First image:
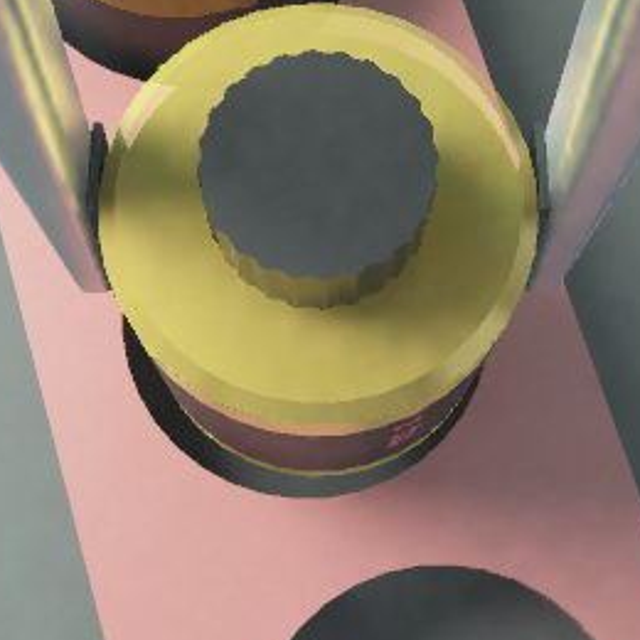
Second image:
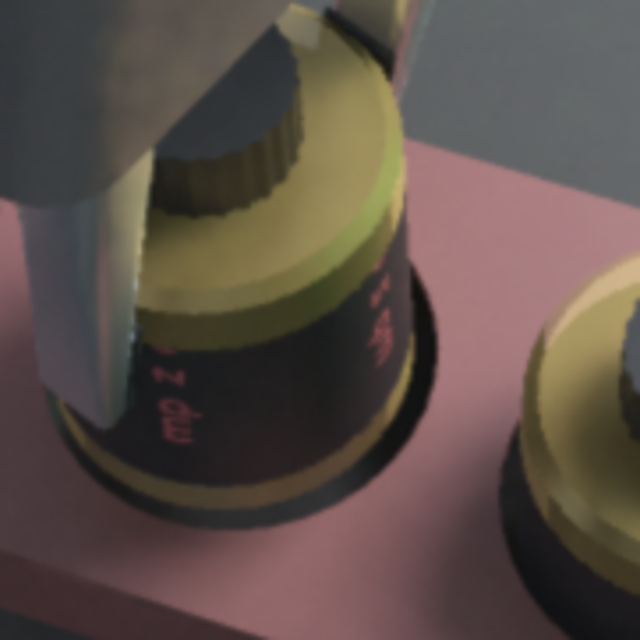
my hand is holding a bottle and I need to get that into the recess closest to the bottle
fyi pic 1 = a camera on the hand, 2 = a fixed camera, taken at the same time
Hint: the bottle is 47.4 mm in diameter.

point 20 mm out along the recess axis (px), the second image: x=232, y=273
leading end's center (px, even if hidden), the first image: x=318, y=311
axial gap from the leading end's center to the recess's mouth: 1 mm
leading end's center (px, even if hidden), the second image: x=234, y=357
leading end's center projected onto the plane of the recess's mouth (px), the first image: x=318, y=313
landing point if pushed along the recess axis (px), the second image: x=234, y=360
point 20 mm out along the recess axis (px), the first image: x=308, y=274
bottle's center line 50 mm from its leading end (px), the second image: x=206, y=139
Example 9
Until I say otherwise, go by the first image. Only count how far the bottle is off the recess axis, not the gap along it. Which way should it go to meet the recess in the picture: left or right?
Left
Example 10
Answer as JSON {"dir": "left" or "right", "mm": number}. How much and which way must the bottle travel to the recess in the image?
{"dir": "left", "mm": 2}
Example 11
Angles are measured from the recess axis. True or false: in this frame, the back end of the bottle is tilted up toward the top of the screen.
False
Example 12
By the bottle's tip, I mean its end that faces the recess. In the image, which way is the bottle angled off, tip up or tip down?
Tip up
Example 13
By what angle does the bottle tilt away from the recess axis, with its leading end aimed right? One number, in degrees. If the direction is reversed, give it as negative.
+1
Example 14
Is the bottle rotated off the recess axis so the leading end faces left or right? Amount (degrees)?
right, 1 deg
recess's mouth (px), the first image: x=306, y=314
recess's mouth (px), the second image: x=241, y=350
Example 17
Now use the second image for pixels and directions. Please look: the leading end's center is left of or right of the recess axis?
left
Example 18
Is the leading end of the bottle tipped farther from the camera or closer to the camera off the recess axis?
closer
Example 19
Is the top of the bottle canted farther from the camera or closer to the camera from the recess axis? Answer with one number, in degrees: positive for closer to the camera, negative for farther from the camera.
-2
